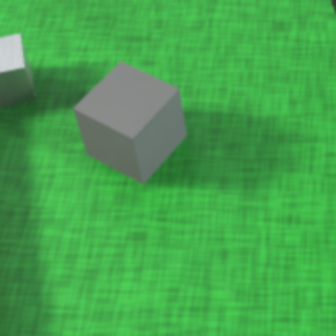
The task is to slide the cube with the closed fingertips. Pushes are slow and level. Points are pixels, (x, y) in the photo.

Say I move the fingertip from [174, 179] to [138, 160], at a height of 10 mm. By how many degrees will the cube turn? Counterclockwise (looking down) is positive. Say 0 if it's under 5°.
-17
